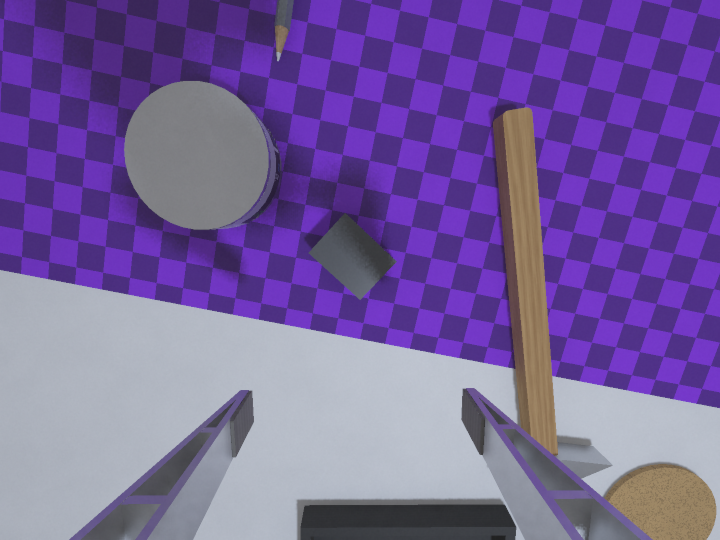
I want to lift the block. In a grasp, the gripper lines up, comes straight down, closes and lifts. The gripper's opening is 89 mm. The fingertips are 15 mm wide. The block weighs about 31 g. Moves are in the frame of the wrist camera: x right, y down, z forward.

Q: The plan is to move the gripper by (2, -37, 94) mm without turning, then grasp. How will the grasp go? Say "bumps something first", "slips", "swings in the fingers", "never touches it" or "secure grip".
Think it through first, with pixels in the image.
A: Open fingertips: (298, 299) and (423, 298)
Their height above the table: 10 mm
Way in: clear.
The fingers overlap it by 10 mm from their tips.
They meet a corner or a slope.
That's too steep for friction to hold.
Answer: slips

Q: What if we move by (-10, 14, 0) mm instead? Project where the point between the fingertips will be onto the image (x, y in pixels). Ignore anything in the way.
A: (335, 437)

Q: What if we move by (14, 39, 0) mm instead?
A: (390, 496)

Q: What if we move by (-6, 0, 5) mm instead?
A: (345, 399)
